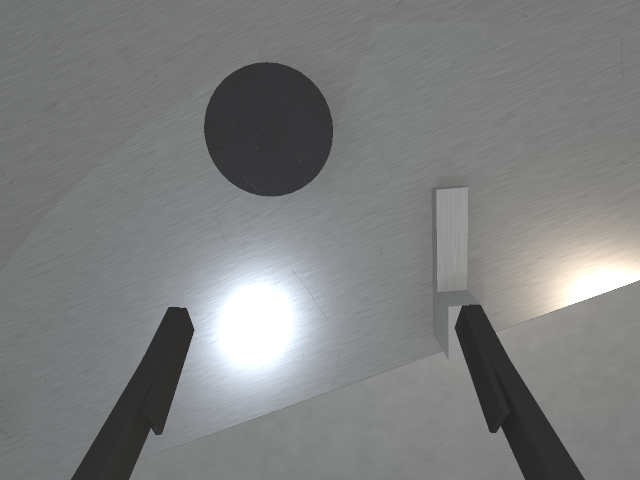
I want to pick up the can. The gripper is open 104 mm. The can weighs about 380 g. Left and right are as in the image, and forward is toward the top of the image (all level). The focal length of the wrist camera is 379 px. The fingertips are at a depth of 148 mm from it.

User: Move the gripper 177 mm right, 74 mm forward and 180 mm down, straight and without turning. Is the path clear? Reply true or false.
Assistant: true

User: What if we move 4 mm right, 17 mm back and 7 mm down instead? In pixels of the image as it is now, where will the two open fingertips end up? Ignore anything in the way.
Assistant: (209, 348) and (457, 346)

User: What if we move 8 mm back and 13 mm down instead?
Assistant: (202, 322) and (445, 320)
